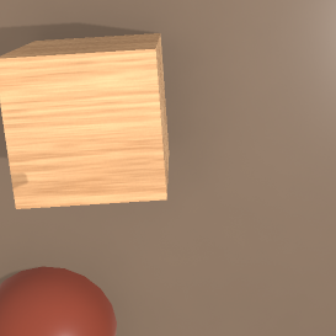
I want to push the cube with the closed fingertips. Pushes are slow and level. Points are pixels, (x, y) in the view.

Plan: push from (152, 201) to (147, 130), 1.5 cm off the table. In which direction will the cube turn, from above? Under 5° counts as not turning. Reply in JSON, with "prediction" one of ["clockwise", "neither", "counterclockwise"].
{"prediction": "counterclockwise"}
